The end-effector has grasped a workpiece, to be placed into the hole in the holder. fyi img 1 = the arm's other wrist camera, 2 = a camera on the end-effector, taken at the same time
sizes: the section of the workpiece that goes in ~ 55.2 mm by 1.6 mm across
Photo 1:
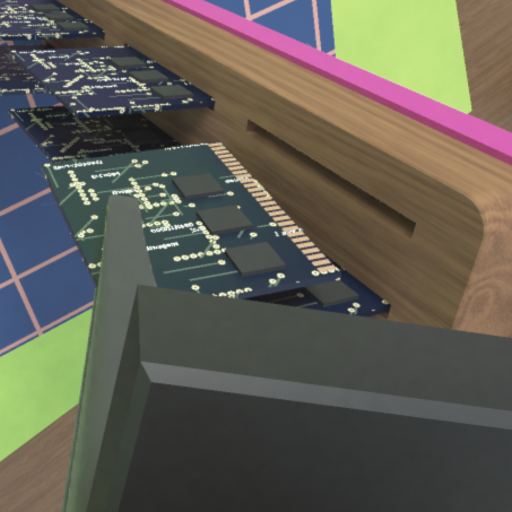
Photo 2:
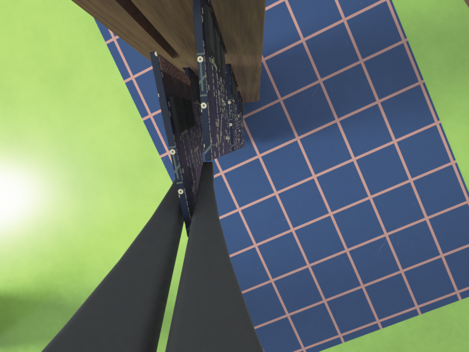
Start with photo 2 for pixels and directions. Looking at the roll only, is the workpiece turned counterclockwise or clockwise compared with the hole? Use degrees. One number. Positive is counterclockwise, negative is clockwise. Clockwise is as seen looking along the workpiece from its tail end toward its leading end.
-4
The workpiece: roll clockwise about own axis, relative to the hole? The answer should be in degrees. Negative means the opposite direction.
4
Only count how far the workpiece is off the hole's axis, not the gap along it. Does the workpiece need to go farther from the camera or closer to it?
Farther from the camera, by 1.7 mm.
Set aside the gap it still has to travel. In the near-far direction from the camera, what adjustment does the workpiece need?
Move it farther from the camera.
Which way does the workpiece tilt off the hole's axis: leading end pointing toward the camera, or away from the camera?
Toward
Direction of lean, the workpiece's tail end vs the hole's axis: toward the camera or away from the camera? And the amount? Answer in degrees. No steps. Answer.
Away, 6°
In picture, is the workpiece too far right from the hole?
Yes
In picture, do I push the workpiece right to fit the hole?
No
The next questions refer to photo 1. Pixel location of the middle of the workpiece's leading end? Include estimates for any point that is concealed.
[272, 201]
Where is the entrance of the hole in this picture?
[318, 171]
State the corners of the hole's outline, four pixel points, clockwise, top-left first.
[247, 118], [416, 222], [411, 239], [245, 132]
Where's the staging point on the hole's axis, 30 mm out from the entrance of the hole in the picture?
[204, 186]
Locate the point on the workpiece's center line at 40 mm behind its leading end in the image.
[99, 228]
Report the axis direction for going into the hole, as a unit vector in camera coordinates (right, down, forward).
[0.90, -0.13, 0.41]
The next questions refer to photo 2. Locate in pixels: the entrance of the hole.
[153, 32]
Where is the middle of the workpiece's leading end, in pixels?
[174, 67]
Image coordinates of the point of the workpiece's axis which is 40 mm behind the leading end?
[197, 187]
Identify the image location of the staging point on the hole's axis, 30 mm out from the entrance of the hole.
[161, 128]
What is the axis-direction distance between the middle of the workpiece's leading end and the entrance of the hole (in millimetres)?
11.3 mm
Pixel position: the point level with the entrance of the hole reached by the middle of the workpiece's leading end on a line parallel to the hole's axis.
[171, 30]
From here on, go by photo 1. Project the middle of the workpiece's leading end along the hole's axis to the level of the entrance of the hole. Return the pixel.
[313, 195]
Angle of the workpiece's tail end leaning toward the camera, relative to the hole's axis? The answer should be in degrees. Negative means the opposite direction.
-9
